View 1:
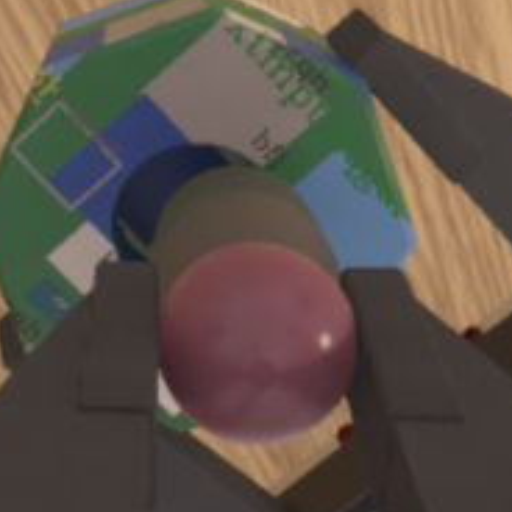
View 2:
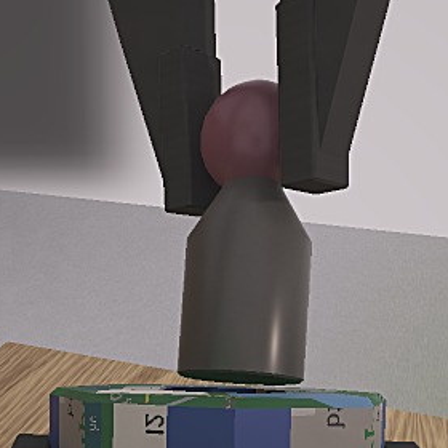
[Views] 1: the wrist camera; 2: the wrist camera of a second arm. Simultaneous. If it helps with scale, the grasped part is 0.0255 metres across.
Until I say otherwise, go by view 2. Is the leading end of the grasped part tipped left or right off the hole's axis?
left
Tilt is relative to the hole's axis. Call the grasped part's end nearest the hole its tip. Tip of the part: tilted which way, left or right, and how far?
3° to the left
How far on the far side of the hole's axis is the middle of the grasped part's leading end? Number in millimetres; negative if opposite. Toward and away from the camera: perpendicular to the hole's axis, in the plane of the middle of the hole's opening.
-5
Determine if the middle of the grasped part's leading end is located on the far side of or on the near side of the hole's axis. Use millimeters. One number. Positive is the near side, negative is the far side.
5
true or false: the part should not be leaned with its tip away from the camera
false
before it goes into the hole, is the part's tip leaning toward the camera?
yes
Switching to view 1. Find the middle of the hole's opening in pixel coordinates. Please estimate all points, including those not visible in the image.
x=198, y=226
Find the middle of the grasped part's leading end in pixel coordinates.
x=236, y=246
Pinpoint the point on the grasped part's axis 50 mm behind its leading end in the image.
x=255, y=343
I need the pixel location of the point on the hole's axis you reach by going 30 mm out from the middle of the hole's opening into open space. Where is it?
x=207, y=298
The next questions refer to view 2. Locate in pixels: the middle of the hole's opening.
x=223, y=390
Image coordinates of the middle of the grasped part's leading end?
x=239, y=379
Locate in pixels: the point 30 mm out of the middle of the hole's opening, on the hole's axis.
x=226, y=246
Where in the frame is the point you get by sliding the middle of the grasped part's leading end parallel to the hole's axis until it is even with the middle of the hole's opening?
x=239, y=391
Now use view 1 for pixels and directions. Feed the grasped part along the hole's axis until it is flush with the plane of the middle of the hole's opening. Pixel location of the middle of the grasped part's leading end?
x=235, y=240
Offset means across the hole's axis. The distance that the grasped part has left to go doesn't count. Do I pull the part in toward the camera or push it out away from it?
Pull it in toward the camera, 3 mm.
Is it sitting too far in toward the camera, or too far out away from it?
Too far out away from it
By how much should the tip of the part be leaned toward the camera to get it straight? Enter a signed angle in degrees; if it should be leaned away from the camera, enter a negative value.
7°
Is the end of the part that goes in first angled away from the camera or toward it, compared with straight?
away
